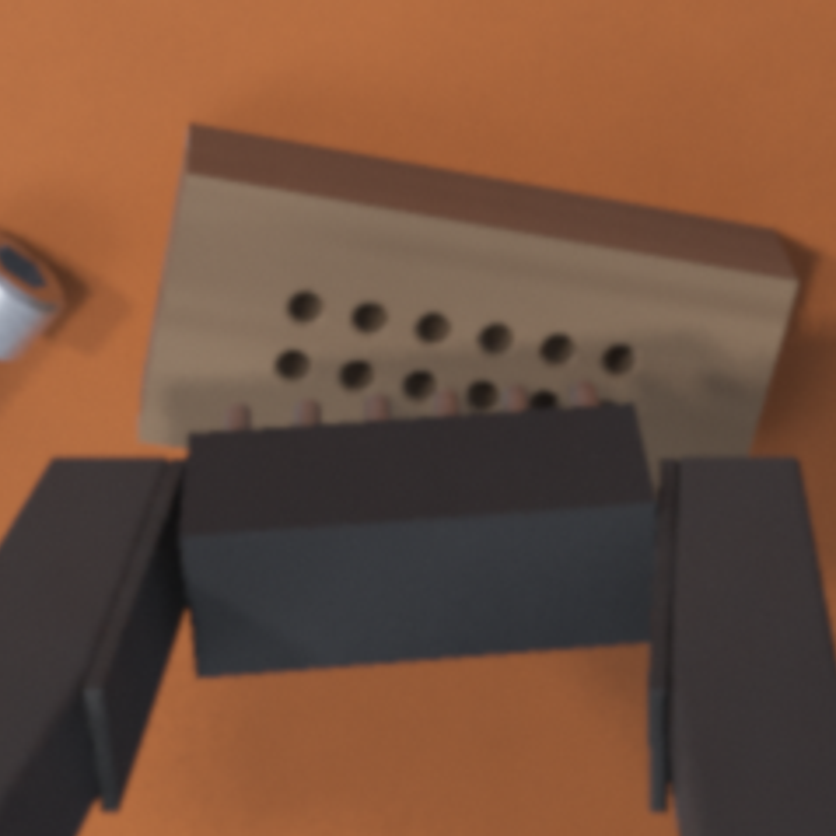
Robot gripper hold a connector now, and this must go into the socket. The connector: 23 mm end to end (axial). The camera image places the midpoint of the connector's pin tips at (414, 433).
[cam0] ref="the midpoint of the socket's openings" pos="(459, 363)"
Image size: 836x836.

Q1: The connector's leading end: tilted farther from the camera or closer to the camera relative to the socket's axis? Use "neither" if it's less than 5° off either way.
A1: neither

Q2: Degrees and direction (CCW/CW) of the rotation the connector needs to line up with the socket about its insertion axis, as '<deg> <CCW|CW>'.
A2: 15.0 CW

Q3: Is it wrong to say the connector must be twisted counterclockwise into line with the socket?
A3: Yes

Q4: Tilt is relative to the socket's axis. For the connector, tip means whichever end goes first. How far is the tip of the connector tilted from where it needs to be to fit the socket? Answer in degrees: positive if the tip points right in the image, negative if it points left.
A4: +1.6°

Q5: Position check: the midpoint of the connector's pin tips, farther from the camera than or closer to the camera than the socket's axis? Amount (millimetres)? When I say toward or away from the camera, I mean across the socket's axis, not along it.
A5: 1.6 mm closer

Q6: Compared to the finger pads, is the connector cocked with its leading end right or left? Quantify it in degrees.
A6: 8.3° left

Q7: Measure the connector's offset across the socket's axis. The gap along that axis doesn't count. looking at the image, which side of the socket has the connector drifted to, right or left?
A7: left

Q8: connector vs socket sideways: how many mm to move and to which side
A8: 4.2 mm, right

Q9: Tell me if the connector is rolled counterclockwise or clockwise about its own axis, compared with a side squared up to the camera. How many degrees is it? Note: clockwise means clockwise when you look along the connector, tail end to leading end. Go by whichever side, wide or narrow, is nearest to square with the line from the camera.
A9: 0.4° clockwise
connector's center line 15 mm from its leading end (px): (421, 535)
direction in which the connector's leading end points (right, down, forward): [-0.14, -0.46, 0.88]
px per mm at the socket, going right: 12.6
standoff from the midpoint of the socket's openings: 13.9 mm
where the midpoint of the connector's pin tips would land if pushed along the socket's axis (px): (403, 353)
